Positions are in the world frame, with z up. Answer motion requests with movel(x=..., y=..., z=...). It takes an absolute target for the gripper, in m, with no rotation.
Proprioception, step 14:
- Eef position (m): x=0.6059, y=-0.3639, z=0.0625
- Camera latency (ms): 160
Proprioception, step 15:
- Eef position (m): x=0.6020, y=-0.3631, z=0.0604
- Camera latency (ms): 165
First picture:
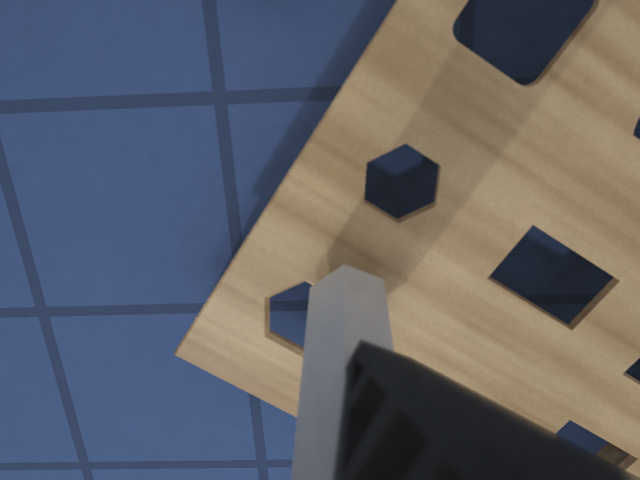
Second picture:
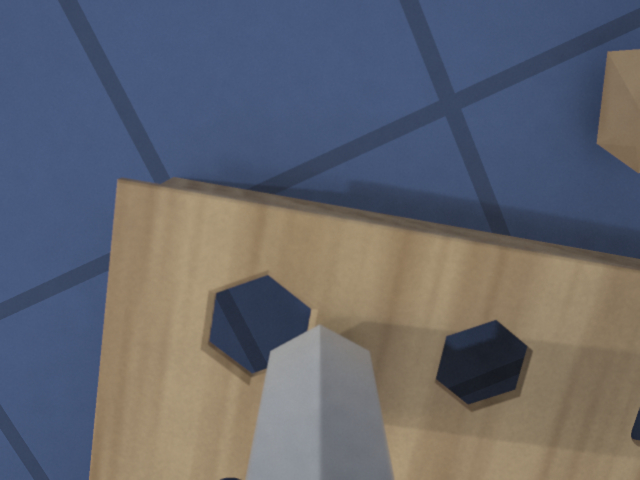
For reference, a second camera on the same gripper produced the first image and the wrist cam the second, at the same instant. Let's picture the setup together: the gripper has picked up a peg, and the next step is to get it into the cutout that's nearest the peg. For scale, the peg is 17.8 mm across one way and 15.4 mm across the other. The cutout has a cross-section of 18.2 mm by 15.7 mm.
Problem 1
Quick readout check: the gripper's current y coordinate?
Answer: -0.3631
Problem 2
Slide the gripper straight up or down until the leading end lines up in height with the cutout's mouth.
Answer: movel(x=0.6020, y=-0.3631, z=0.0569)
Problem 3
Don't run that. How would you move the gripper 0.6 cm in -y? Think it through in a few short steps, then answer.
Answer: Now at x=0.6020, y=-0.3631, z=0.0604
Move by x=0.0000, y=-0.0060, z=0.0000
x: 0.6020 + 0.0000 = 0.6020
y: -0.3631 - 0.0060 = -0.3691
z: 0.0604 + 0.0000 = 0.0604
So: movel(x=0.6020, y=-0.3691, z=0.0604)
